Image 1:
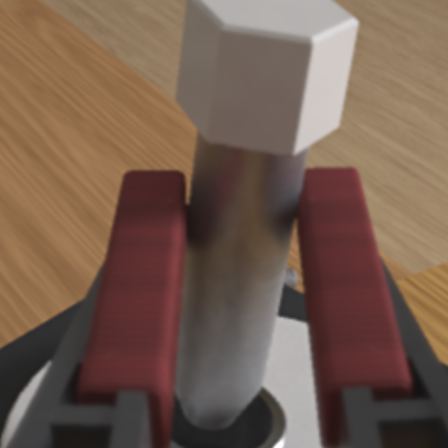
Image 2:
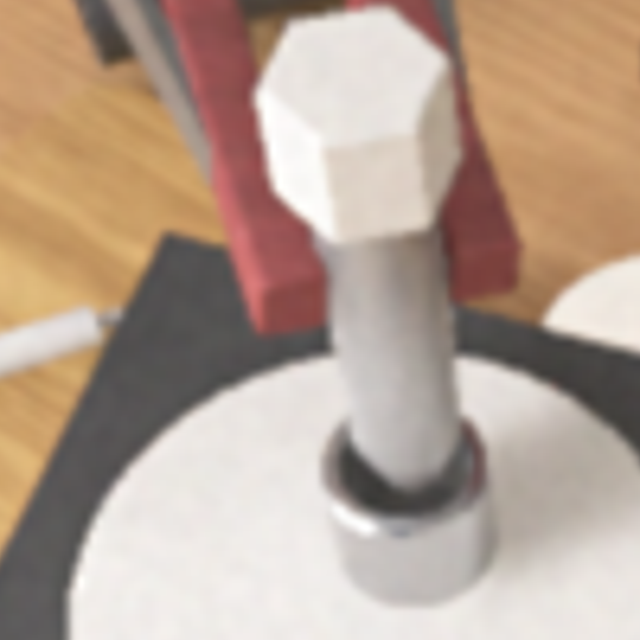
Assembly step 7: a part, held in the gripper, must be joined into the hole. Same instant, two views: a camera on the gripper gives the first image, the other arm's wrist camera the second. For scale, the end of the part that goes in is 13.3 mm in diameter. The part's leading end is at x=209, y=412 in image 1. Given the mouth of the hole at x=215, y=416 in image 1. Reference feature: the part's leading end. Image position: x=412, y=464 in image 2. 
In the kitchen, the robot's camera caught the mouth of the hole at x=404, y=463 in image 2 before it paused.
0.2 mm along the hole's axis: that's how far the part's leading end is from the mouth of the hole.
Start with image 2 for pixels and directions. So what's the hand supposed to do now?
It's lined up and straight, so slide it straight in.

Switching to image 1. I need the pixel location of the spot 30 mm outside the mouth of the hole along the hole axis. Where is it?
x=243, y=247

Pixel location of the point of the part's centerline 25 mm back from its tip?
x=231, y=274

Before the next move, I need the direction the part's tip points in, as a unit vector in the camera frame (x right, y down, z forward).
[-0.13, 0.93, 0.35]

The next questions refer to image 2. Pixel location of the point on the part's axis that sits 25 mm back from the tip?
x=391, y=325

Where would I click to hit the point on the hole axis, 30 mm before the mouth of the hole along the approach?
x=378, y=293

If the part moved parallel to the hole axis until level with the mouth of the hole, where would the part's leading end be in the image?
x=413, y=465

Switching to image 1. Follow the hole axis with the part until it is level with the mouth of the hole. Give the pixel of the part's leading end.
x=209, y=412
